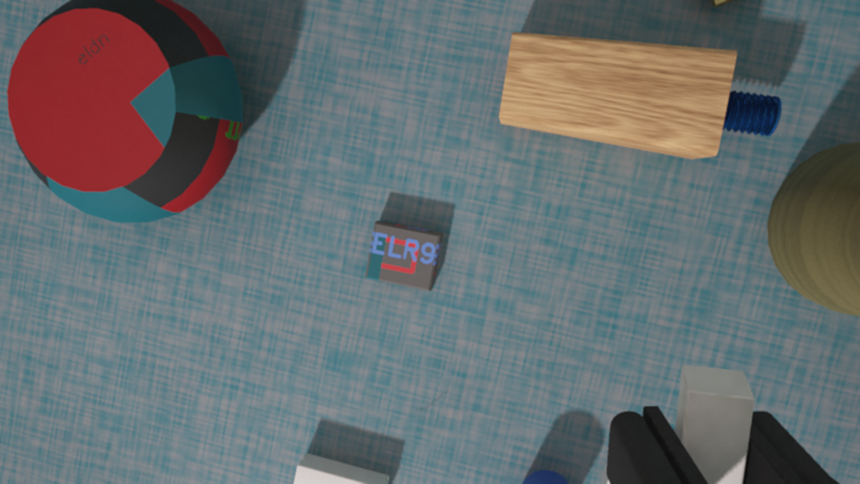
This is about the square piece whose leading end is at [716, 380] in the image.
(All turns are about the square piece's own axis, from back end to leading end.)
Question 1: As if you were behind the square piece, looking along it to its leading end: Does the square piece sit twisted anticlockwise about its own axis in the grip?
yes
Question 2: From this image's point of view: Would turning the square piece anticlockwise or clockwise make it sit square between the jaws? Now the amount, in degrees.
15 deg anticlockwise
